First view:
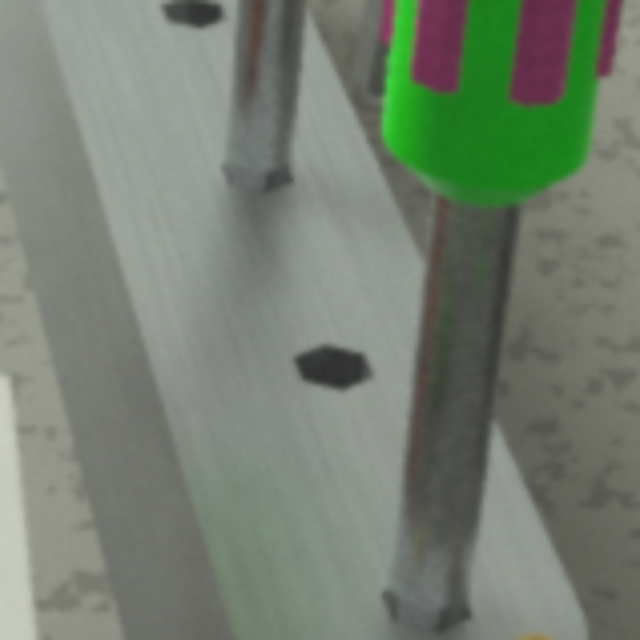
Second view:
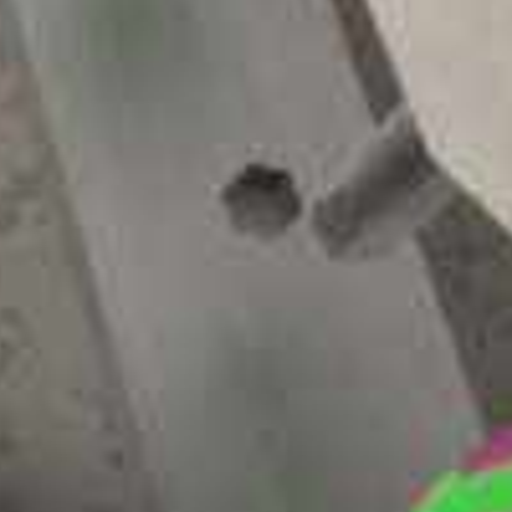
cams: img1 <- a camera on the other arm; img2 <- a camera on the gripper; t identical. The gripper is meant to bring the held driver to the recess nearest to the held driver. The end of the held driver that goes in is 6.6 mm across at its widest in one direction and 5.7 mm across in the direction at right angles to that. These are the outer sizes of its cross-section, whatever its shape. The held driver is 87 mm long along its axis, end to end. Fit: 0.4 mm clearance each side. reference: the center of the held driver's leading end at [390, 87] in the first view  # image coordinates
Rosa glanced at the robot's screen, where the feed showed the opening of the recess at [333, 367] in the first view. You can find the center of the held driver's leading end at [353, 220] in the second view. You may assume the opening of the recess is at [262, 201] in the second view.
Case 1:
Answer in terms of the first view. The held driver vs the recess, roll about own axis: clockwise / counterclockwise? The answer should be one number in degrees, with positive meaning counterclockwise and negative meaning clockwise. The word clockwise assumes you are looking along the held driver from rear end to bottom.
10
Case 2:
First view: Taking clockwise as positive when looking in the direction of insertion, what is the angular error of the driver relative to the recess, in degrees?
-10°
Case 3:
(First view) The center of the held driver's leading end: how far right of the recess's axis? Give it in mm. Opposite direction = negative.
2.3
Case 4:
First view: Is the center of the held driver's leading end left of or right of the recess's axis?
right
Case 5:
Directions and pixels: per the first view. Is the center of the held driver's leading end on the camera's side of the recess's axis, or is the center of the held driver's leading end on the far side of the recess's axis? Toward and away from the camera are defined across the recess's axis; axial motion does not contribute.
camera's side
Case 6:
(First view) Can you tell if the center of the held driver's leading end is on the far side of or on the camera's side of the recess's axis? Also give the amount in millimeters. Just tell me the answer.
camera's side, 8.8 mm
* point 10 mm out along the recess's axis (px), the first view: [343, 269]
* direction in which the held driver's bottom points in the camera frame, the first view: [-0.14, 0.82, 0.56]
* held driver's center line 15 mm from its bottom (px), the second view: [411, 170]
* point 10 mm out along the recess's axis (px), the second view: [276, 175]
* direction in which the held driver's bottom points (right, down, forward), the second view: [-0.27, 0.38, 0.88]
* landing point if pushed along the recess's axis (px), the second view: [293, 300]
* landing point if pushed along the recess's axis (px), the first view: [354, 425]
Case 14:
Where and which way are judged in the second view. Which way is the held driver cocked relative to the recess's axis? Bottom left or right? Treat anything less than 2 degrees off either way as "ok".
left
